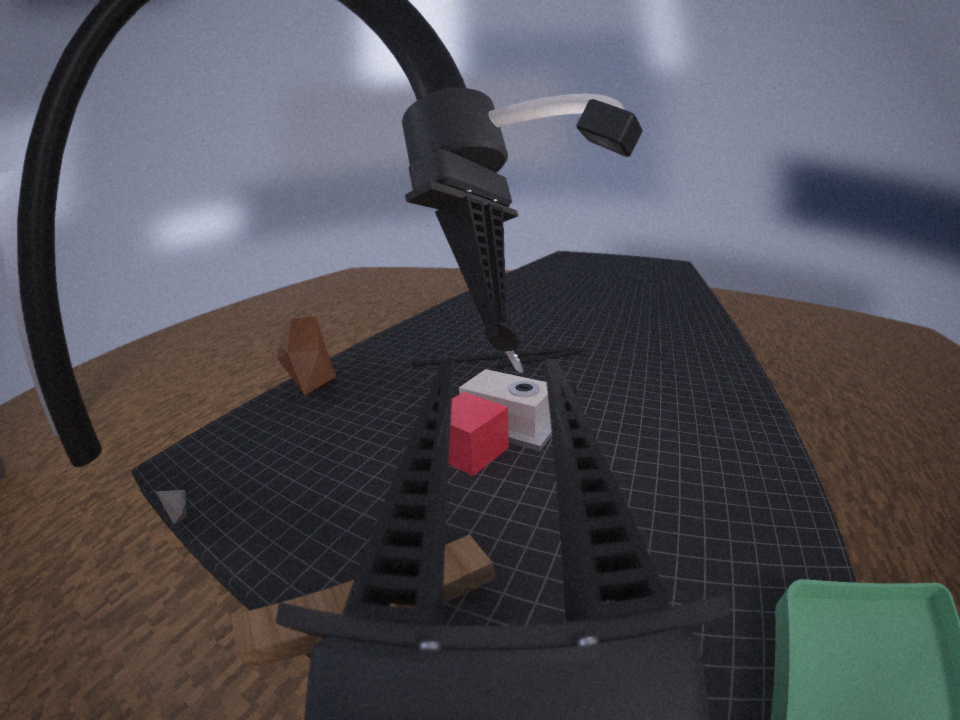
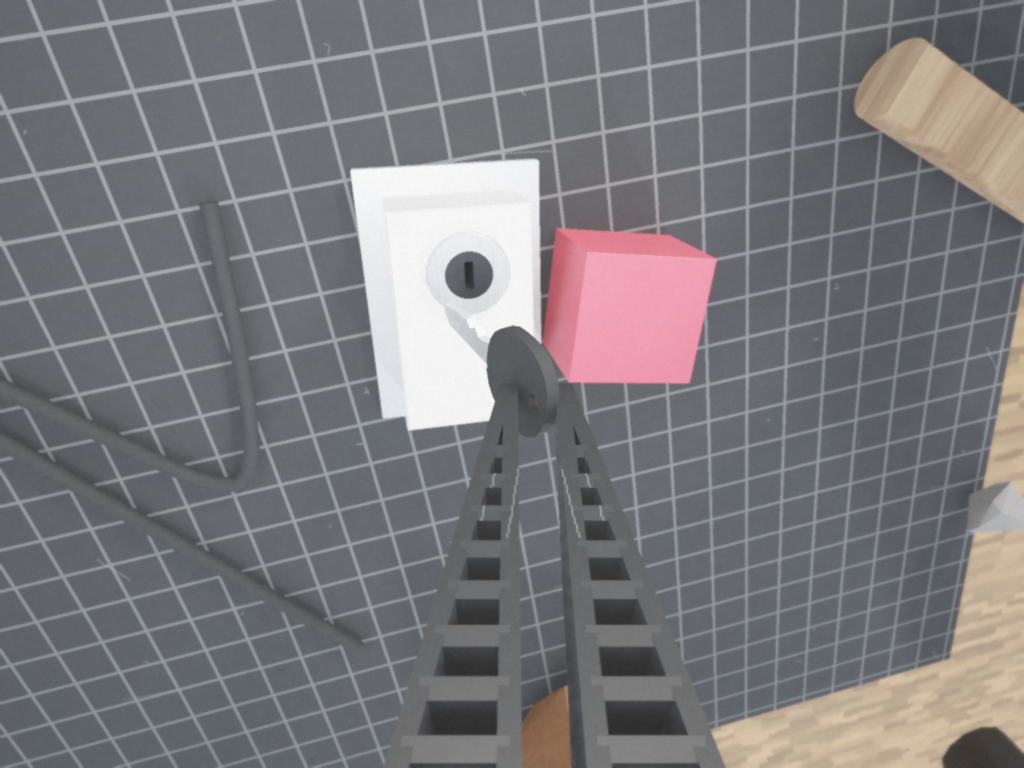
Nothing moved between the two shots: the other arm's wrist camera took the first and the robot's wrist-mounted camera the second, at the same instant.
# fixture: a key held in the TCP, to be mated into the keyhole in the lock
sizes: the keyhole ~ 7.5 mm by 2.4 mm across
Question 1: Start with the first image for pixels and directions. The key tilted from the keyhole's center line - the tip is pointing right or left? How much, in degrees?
Right, 25°
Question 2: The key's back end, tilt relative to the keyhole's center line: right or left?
Left
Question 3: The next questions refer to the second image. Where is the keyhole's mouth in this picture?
[469, 275]
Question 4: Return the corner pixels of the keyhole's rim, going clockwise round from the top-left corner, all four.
[463, 261], [472, 261], [474, 288], [465, 289]
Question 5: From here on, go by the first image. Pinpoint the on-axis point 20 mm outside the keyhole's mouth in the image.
[524, 362]
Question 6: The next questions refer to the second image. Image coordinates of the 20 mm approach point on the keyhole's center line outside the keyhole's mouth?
[480, 296]
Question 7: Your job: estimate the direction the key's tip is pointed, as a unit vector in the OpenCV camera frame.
[-0.54, -0.57, 0.62]
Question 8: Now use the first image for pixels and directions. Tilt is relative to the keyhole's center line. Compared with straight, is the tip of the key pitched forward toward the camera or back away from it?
The tip is pitched back away from the camera.
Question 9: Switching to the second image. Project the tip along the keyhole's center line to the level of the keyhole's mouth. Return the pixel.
[444, 296]
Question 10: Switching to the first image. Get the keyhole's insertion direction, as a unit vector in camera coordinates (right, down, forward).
[0.03, 0.93, 0.37]
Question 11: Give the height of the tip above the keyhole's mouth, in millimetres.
9.0 mm
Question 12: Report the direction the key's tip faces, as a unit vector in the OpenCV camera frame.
[0.46, 0.74, 0.49]
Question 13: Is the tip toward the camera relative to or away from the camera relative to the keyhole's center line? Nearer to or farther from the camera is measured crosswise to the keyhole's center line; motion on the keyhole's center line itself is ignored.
Away
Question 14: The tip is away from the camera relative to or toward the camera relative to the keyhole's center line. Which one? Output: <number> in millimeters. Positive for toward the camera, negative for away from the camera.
-8.5
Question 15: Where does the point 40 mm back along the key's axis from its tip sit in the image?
[498, 330]
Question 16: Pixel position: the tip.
[522, 371]
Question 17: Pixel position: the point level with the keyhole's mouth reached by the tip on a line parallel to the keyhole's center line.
[521, 382]
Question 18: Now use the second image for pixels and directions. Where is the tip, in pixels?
[448, 306]
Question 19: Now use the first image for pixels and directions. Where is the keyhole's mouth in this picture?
[524, 387]
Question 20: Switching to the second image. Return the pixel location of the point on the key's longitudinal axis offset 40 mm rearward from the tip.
[536, 397]
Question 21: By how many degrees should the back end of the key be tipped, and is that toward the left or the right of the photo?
16°, toward the left.
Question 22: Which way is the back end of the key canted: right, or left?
It's canted right.
